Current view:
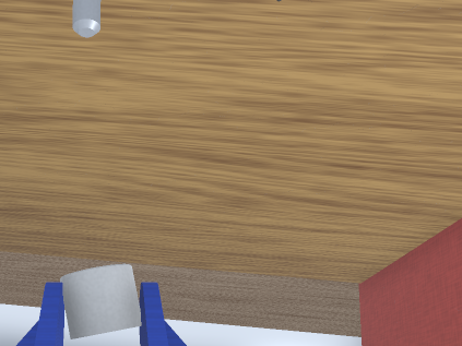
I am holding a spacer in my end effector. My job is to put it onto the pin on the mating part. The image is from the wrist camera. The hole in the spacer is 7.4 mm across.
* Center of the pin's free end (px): [86, 32]
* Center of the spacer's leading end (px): [95, 271]
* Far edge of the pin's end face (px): [86, 37]
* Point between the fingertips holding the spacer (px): [101, 294]
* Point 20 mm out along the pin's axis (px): [85, 109]
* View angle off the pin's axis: 58°
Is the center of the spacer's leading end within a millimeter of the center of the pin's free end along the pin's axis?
No
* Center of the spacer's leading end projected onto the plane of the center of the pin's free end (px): [97, 26]
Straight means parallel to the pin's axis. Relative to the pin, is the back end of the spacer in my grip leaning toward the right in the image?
Yes
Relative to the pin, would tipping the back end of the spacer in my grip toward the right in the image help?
No
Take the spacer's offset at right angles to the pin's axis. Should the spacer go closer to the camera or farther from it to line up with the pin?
Farther
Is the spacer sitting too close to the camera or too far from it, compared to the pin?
Too close
